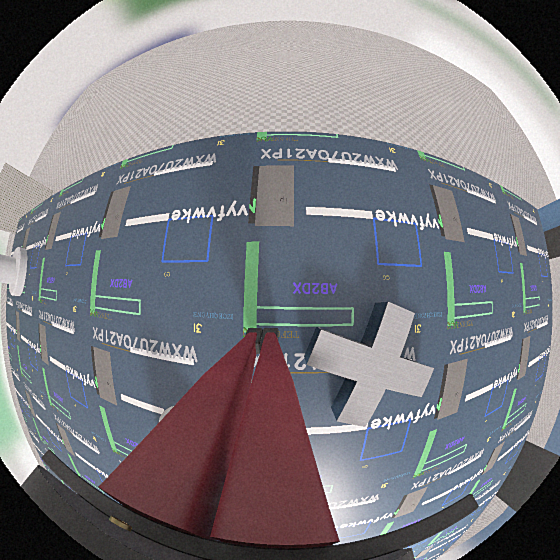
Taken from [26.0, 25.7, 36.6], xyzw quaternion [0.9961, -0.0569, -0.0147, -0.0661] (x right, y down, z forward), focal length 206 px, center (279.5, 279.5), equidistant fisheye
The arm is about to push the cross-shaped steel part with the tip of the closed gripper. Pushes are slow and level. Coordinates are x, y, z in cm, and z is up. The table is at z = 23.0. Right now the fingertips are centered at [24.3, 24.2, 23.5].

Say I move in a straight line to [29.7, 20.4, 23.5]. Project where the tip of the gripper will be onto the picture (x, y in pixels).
[350, 376]

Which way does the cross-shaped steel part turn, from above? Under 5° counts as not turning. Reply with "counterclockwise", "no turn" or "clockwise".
counterclockwise

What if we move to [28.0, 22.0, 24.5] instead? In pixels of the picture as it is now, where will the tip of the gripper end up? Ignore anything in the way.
[326, 363]
